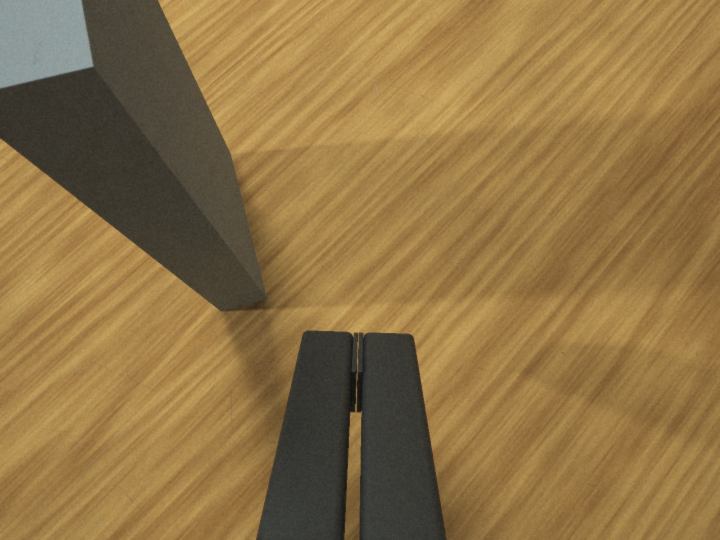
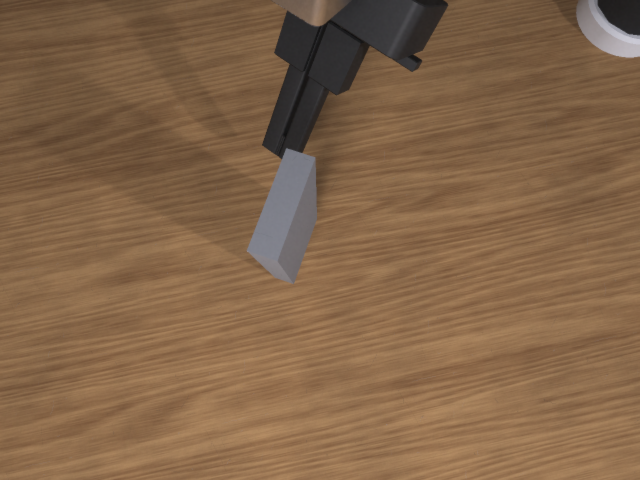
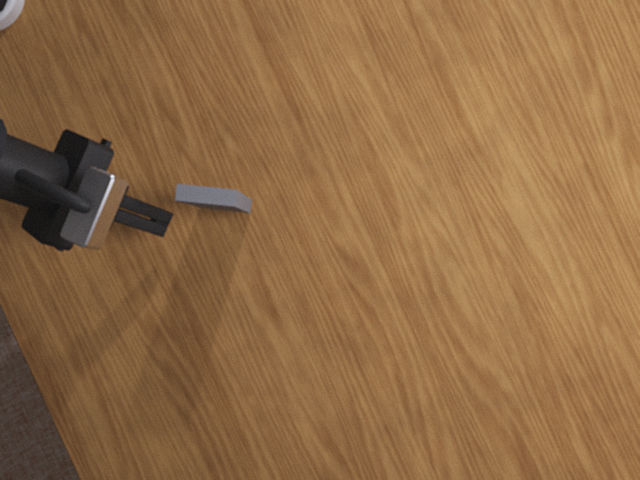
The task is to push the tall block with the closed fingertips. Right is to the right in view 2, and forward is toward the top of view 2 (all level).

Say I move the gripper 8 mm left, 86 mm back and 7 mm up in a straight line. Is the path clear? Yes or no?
No
